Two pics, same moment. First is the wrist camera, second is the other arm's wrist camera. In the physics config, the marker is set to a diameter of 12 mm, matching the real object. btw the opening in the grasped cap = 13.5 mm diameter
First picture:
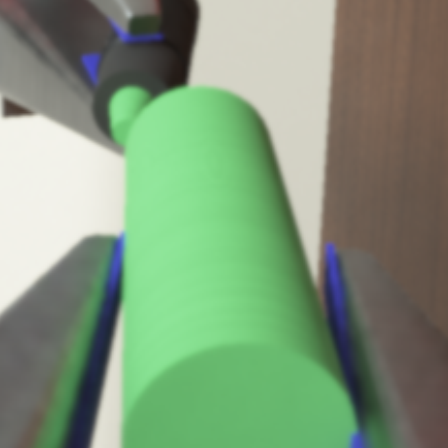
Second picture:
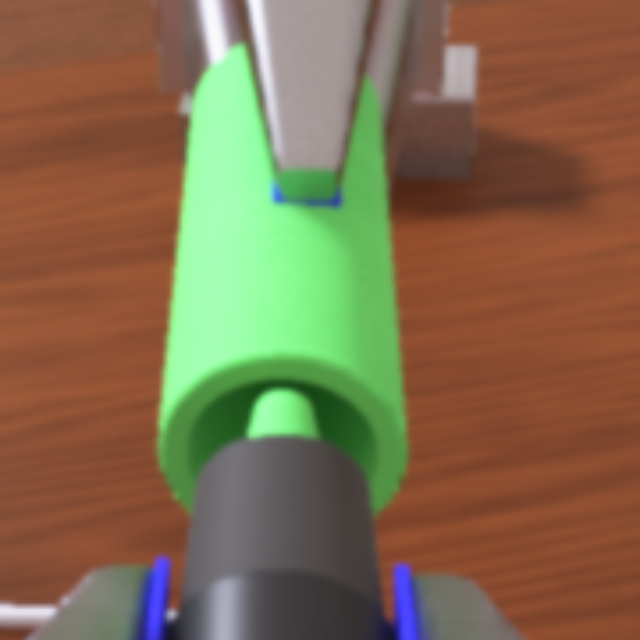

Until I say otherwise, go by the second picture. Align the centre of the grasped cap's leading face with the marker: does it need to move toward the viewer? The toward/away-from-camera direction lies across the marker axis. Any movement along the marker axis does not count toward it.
yes
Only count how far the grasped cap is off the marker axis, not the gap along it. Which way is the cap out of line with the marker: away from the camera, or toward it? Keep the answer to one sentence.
It is out of line away from the camera.
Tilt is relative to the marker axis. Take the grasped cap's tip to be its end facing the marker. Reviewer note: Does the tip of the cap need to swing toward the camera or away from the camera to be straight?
The tip needs to swing 6° away from the camera.
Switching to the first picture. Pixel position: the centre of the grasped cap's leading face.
[199, 153]
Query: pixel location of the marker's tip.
[126, 132]
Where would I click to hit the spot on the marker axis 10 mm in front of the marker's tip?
[116, 169]
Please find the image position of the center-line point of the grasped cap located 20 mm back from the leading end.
[211, 242]
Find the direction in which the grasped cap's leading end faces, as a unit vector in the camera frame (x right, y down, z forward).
[-0.05, -0.25, 0.97]
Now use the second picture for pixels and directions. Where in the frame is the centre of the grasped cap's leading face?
[282, 455]
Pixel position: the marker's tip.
[283, 411]
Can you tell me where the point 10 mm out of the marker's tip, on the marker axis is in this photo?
[284, 308]
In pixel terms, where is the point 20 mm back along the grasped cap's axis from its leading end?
[284, 292]
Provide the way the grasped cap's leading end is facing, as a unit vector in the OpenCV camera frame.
[-0.06, 0.48, -0.87]
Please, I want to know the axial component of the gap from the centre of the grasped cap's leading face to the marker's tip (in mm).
5 mm
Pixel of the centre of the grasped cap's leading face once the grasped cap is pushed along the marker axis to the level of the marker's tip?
[281, 508]
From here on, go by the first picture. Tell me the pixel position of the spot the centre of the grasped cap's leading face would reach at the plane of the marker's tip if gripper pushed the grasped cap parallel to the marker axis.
[201, 136]
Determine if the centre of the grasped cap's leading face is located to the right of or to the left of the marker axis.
right
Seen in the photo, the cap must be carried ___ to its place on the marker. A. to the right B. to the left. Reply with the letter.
B
